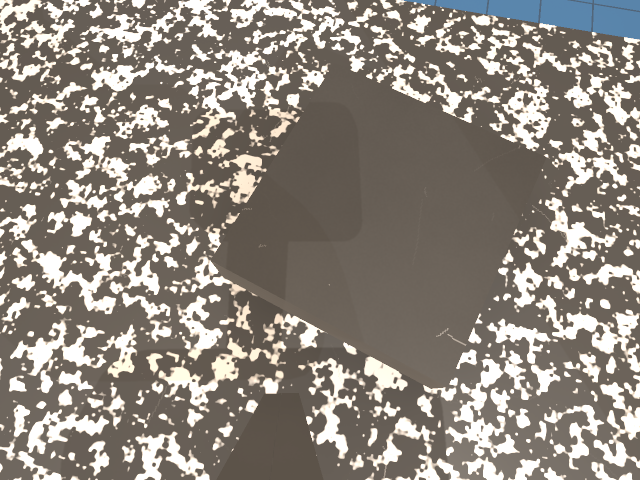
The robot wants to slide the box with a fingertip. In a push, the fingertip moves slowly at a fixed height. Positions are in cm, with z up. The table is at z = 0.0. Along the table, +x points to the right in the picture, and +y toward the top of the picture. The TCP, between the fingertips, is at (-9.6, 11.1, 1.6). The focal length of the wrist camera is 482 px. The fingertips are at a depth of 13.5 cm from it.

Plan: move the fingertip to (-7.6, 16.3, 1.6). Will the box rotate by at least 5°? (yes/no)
yes

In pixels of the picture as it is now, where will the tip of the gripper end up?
(349, 228)

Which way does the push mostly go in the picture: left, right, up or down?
up

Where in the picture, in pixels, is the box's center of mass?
(380, 218)

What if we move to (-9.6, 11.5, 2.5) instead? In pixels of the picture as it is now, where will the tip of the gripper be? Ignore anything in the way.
(280, 386)

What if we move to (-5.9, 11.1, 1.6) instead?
(413, 403)

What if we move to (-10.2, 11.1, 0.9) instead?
(265, 403)
